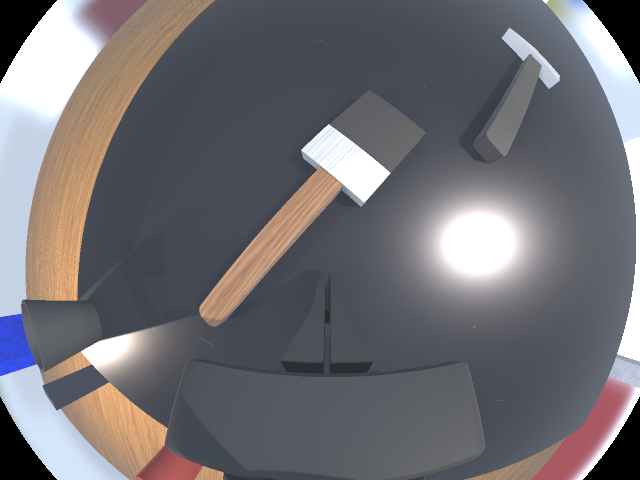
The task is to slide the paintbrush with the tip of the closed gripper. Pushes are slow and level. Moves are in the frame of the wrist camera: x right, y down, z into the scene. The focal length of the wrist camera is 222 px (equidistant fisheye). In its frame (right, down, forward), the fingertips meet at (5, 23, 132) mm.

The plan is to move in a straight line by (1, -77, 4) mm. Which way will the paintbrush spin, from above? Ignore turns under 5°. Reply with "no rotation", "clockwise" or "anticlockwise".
no rotation

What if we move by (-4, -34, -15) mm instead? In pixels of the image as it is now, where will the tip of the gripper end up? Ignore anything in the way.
(321, 218)
